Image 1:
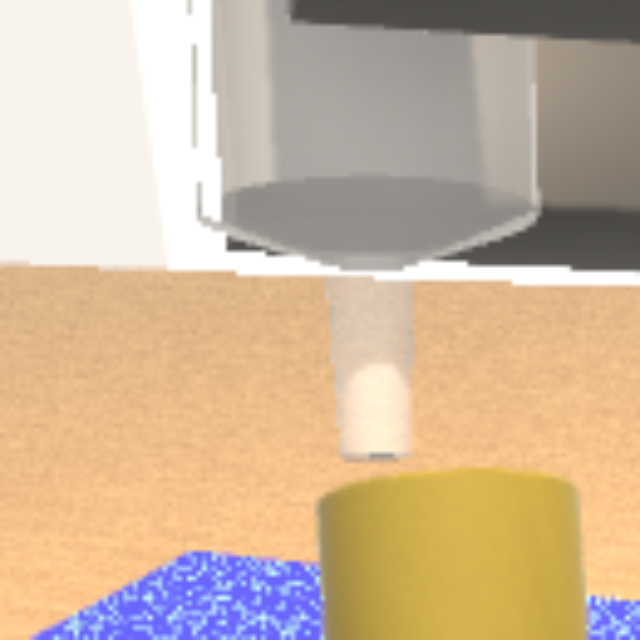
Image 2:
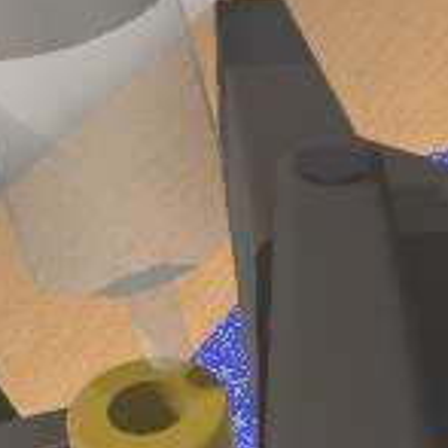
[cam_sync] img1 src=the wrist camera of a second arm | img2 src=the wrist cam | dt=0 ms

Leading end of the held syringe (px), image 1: (375, 457)
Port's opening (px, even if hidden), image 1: (447, 493)
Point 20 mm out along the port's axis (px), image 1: (428, 192)
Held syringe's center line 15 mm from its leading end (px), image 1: (368, 227)
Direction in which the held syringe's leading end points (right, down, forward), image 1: [0.02, 1.00, 0.07]
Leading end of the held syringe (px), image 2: (170, 355)
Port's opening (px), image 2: (146, 406)
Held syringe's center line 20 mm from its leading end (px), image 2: (119, 195)
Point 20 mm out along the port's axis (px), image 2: (117, 241)
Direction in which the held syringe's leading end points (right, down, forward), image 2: [0.27, 0.90, 0.34]
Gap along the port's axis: 3 mm
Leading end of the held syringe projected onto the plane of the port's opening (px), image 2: (174, 378)
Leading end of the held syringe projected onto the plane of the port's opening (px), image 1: (378, 503)
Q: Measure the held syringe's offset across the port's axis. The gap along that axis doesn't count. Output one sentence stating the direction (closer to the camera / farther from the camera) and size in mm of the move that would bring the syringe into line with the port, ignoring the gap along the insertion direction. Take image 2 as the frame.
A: Move it 4 mm closer to the camera.
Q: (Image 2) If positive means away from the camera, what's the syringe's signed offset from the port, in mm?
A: +4 mm
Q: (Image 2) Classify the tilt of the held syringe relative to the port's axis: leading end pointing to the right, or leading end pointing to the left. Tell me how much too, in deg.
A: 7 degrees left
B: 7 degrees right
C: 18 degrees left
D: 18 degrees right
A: B
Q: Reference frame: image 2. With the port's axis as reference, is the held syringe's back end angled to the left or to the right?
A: Left
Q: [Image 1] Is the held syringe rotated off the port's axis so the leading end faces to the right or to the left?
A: Left
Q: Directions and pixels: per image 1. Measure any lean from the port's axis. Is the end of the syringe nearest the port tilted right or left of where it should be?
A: left
